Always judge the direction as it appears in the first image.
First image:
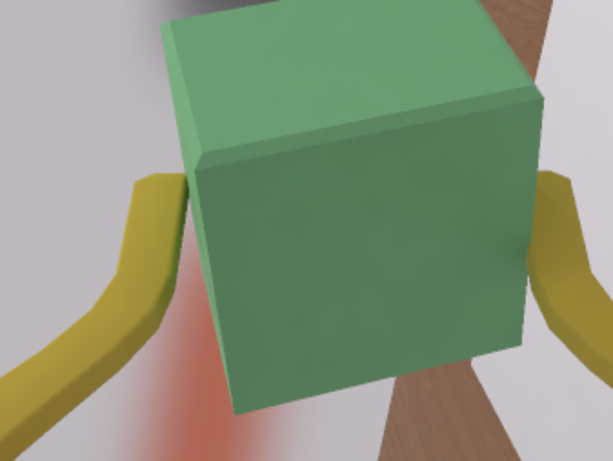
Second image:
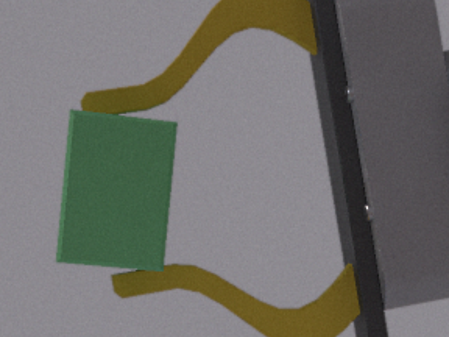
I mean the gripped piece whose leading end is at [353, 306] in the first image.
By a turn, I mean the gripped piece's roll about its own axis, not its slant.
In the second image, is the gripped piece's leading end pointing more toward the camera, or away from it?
Toward
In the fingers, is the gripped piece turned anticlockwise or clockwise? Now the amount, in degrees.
Anticlockwise, 15°
